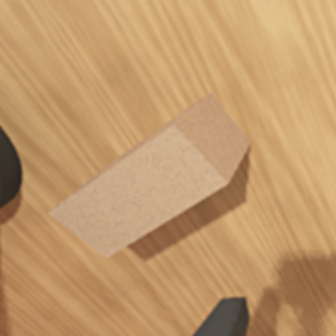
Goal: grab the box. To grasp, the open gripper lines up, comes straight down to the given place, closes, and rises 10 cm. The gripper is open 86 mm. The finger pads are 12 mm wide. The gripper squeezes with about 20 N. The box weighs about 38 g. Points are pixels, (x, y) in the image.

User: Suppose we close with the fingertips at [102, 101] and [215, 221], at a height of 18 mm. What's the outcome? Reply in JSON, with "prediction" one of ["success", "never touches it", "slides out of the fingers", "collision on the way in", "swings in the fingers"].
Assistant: {"prediction": "success"}
